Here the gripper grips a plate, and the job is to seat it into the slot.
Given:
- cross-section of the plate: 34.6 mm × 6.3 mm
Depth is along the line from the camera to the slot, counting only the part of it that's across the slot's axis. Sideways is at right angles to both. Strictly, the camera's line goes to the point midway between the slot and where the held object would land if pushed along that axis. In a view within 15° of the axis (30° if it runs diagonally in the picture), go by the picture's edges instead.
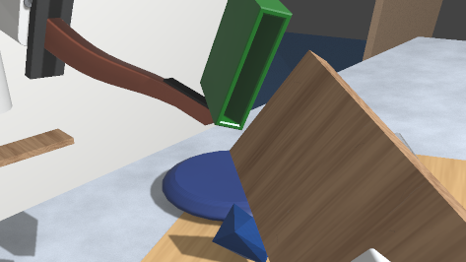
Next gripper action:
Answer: Twist the plate 16° counterclockwise, as seen from its back end. Shift the plate 1 mm left and 3 mm closer to the camera. Then slide it straight in.
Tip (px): (274, 108)
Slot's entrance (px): (250, 74)
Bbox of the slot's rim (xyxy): [221, 14, 284, 125]
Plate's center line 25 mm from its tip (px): (298, 150)
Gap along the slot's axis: 21 mm
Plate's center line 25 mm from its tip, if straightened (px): (298, 150)
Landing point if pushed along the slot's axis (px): (257, 80)
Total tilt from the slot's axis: 0°
